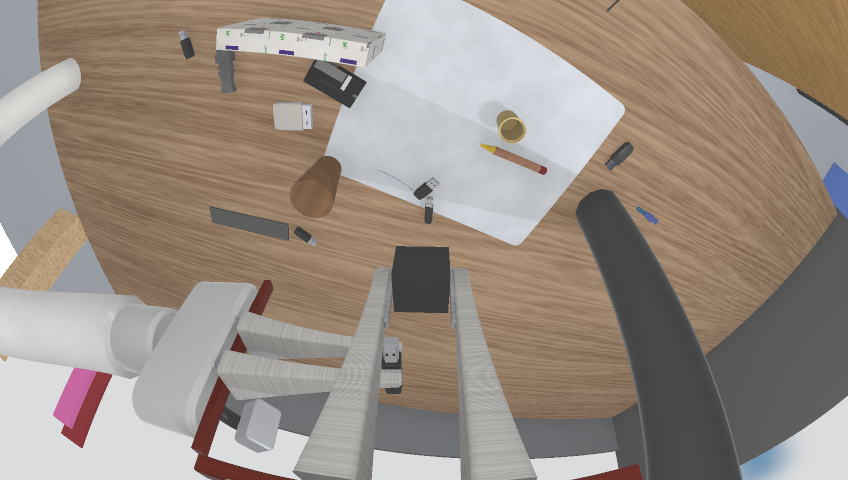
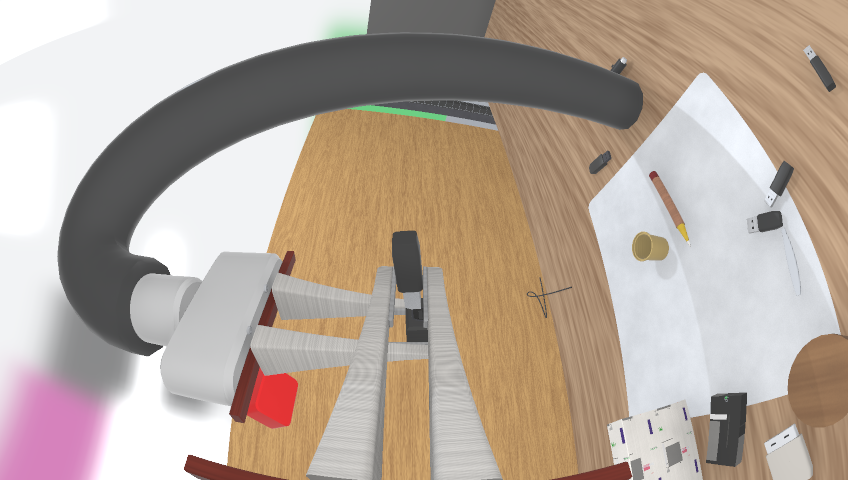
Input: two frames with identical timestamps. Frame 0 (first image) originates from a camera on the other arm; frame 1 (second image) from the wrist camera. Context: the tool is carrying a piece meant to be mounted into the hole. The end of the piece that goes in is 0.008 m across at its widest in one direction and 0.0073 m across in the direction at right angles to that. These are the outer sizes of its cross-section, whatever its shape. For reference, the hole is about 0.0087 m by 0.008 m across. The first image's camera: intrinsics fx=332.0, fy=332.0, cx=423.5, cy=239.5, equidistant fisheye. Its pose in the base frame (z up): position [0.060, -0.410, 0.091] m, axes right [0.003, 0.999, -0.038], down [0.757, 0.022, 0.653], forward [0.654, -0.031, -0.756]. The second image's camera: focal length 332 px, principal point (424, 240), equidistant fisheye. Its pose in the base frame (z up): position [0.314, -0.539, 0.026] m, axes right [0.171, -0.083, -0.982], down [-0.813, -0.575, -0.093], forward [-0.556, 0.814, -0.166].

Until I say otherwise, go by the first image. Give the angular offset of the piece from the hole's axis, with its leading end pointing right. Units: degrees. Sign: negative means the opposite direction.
+1

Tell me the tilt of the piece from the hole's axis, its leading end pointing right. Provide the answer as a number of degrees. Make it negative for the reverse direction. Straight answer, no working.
+1

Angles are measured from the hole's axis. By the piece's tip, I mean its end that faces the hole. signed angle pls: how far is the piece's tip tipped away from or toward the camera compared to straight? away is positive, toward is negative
+5°

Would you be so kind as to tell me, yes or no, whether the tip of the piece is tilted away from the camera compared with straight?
Yes

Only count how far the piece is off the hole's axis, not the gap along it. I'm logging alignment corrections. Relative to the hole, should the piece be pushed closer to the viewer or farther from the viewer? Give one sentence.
It should be pushed farther from the viewer.

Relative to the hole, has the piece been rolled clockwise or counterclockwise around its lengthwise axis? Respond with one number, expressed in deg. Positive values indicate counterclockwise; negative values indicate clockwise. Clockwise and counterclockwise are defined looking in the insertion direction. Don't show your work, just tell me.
-3

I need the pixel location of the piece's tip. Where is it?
(390, 341)

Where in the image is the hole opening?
(418, 302)

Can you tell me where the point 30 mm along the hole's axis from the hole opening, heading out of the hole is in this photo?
(418, 343)

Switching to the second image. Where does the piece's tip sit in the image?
(413, 303)

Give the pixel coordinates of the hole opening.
(420, 314)

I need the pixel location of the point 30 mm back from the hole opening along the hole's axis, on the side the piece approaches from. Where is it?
(421, 272)

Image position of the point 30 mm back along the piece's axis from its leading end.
(406, 253)

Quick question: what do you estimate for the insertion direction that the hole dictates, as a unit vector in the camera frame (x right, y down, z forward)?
[-0.02, 0.82, 0.57]

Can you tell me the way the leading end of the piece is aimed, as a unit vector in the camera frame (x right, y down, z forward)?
[0.07, 0.81, 0.58]

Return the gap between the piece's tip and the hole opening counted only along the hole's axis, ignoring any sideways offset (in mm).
23.3 mm

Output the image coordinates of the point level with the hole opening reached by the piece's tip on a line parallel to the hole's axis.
(413, 334)

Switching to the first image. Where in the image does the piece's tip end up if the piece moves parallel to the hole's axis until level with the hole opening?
(386, 308)

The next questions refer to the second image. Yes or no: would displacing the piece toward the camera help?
No

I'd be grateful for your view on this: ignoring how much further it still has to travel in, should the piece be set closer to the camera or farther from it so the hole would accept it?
farther
